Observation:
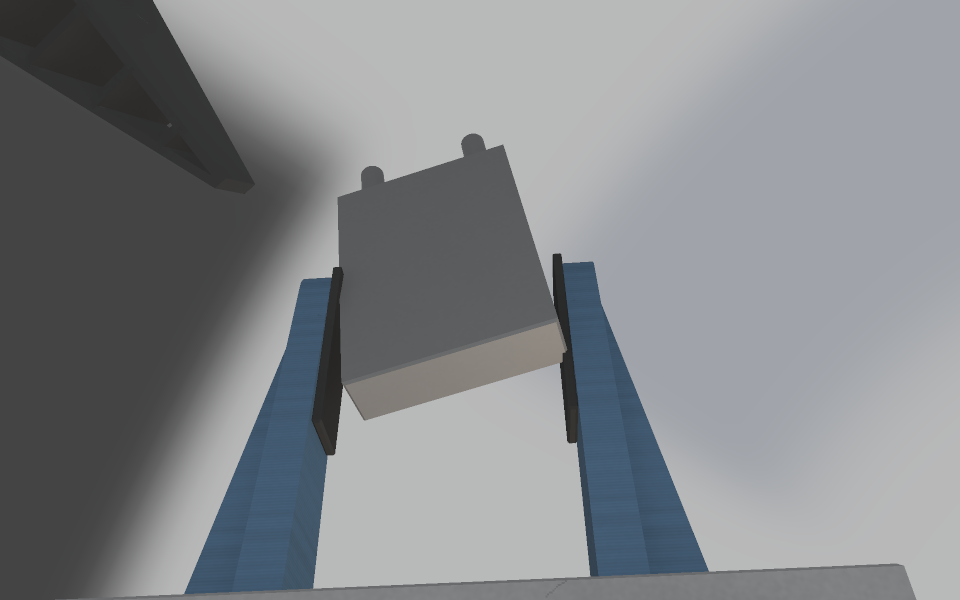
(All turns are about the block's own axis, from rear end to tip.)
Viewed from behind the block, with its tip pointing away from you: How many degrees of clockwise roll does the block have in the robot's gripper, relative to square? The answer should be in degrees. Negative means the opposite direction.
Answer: -11
